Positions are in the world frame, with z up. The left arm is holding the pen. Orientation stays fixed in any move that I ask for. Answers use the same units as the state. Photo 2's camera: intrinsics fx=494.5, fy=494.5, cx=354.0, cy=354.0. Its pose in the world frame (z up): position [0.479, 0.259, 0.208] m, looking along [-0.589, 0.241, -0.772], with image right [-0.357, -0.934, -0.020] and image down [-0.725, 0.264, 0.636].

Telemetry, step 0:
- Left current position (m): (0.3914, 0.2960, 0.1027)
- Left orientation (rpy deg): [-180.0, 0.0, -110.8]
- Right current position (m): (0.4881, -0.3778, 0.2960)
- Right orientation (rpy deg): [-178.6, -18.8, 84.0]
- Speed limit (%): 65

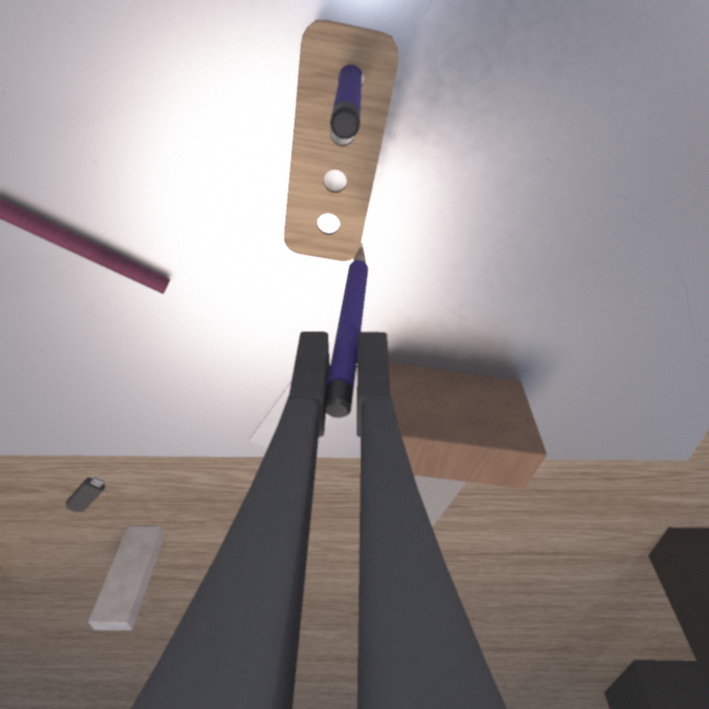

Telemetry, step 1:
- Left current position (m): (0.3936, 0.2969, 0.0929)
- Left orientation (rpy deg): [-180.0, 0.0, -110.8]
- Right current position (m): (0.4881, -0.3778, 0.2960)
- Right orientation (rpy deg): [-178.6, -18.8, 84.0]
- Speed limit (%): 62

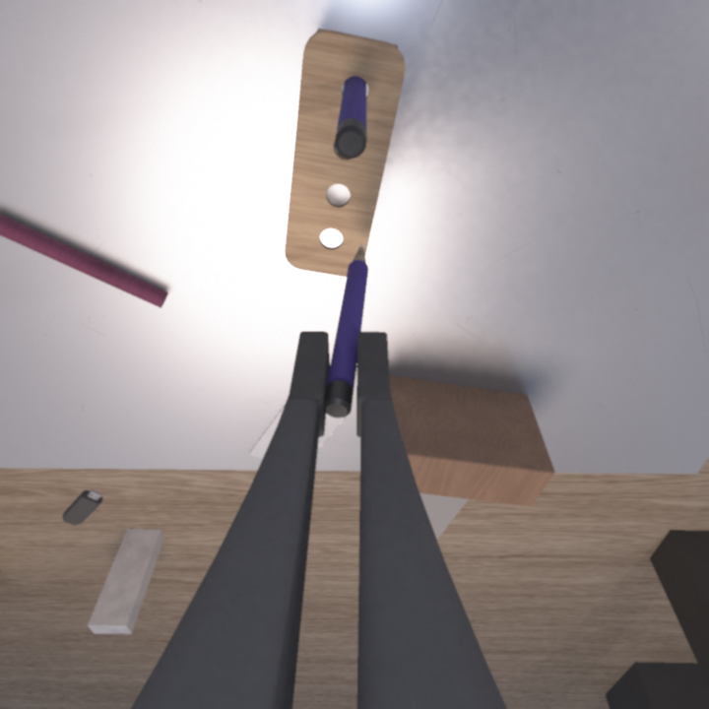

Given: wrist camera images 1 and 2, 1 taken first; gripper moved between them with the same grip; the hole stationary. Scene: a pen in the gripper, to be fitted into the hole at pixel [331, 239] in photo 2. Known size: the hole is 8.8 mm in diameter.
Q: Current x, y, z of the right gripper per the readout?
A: (0.4881, -0.3778, 0.2960)
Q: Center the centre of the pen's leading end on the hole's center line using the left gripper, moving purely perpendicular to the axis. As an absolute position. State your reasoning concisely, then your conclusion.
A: Now at (0.3936, 0.2969, 0.0929)
Move by (0.0043, 0.0114, 0.0000)
x: 0.3936 + 0.0043 = 0.3979
y: 0.2969 + 0.0114 = 0.3083
z: 0.0929 + 0.0000 = 0.0929
Answer: (0.3979, 0.3083, 0.0929)
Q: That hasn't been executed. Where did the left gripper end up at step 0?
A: (0.3914, 0.2960, 0.1027)
